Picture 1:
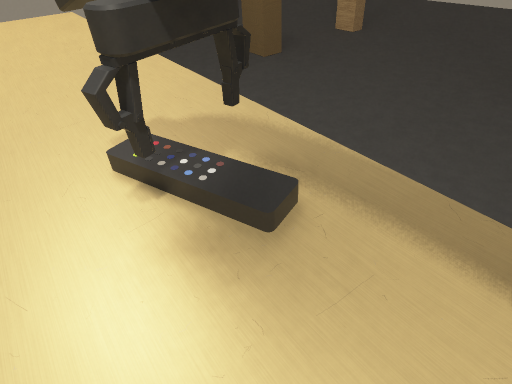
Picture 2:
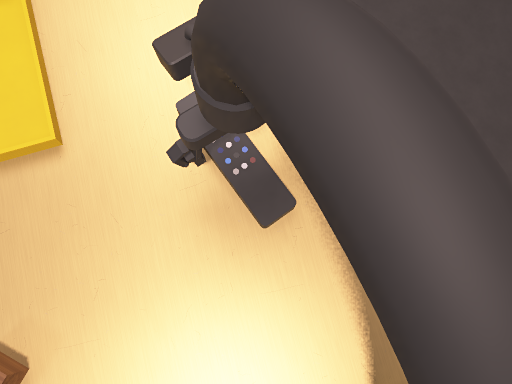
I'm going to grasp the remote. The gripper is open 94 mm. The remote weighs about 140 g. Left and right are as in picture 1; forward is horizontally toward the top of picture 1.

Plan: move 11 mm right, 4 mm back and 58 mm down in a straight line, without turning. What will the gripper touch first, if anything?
The table
